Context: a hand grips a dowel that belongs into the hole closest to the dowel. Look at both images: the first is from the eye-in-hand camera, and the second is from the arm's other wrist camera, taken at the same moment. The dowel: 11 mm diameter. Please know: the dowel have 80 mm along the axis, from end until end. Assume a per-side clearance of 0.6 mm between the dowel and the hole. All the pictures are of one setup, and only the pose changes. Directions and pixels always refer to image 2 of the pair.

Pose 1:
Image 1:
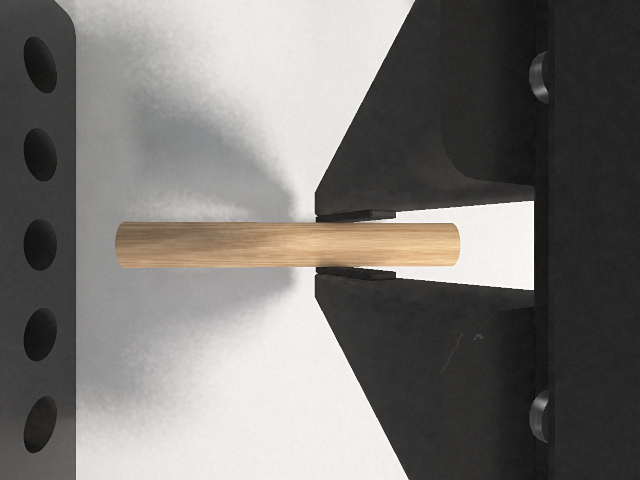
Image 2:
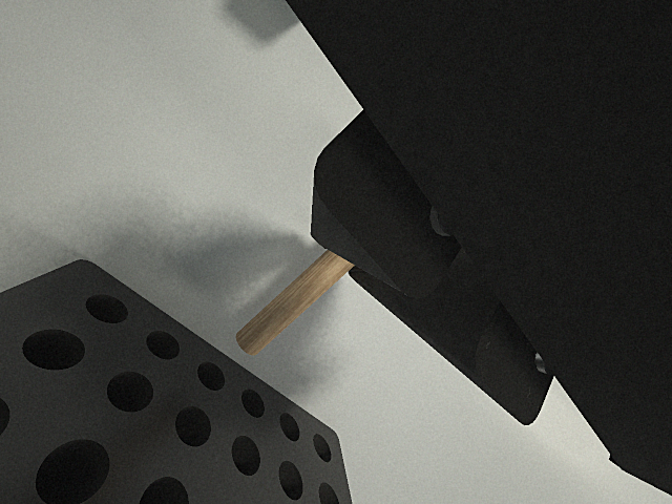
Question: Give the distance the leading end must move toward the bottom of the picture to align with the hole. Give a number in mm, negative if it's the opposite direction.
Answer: 0.0
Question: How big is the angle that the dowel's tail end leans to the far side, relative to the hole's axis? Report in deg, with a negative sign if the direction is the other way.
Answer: 0
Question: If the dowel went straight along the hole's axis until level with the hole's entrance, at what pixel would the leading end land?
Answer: [211, 375]
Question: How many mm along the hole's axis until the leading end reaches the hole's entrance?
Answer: 19.0 mm

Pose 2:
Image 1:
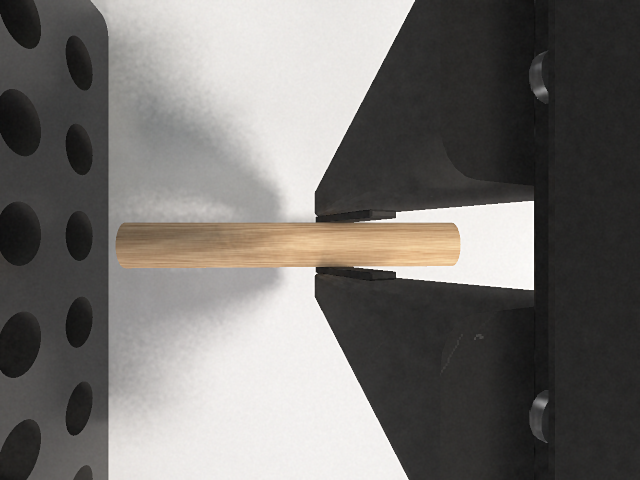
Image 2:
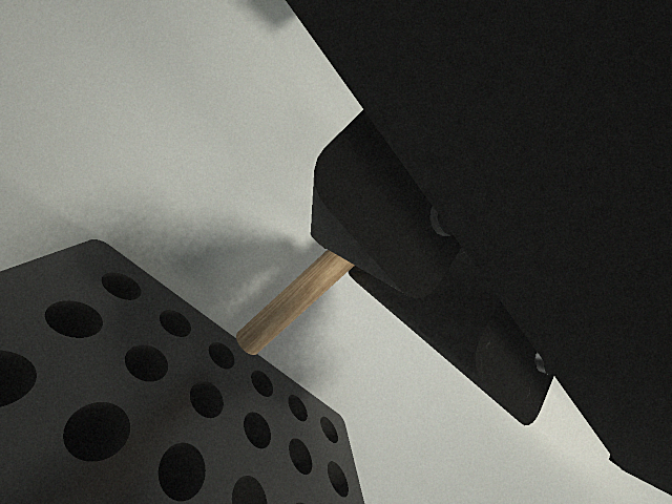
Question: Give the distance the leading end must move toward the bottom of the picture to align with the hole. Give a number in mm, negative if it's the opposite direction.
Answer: -3.1
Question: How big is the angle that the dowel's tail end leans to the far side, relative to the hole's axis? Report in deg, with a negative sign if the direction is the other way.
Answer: -1
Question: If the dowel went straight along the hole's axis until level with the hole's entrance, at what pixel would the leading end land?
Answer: [225, 363]
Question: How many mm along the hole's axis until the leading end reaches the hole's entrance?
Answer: 11.9 mm

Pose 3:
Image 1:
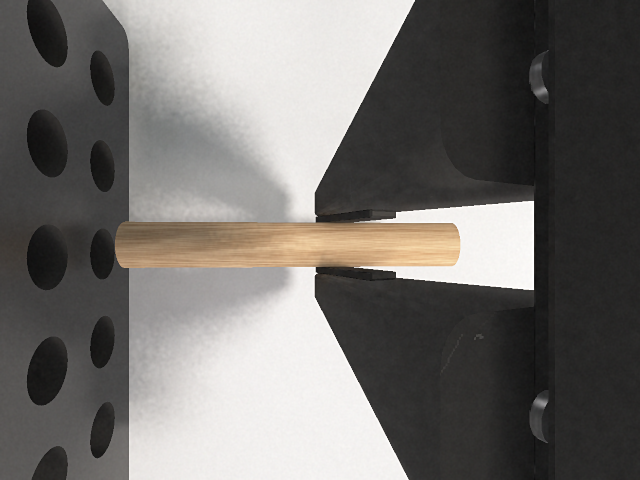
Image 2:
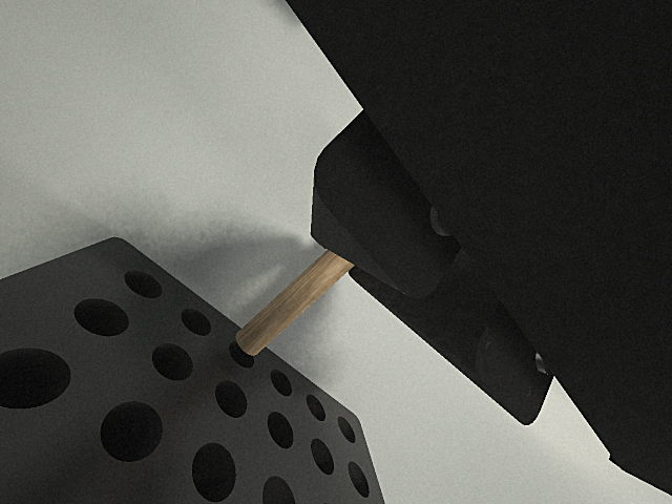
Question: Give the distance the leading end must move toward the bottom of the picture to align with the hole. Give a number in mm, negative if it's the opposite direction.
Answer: 1.7
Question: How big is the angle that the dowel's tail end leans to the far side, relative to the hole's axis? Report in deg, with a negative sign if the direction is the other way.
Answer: 0
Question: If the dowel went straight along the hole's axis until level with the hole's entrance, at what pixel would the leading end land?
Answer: [237, 352]
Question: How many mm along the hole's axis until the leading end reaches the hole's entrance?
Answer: 5.5 mm
